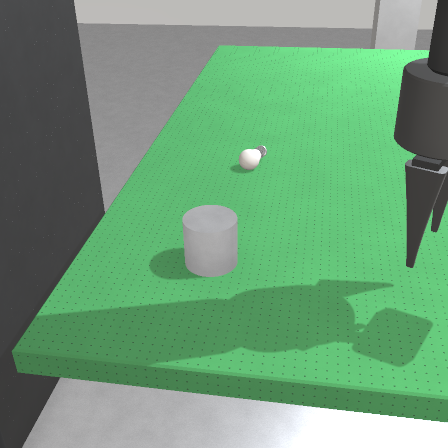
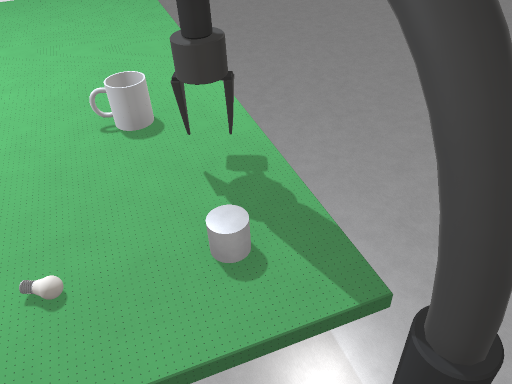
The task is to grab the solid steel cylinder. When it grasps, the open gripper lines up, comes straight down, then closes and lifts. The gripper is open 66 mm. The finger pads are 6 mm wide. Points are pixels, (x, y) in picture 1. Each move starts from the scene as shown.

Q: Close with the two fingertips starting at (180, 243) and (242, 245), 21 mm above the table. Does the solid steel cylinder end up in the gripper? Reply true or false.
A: true

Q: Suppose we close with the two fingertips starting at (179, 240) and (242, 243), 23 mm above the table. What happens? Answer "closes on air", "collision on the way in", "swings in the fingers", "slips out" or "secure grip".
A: secure grip

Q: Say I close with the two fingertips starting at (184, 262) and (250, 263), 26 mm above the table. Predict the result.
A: The fingers miss it, and close on air.

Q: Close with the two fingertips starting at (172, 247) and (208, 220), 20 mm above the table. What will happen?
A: A finger catches its edge, and pushes it aside.

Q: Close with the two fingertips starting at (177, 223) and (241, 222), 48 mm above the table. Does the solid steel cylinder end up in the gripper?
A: Yes.

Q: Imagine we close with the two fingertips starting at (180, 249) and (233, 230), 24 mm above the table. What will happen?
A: It's held firmly, and lifts cleanly.
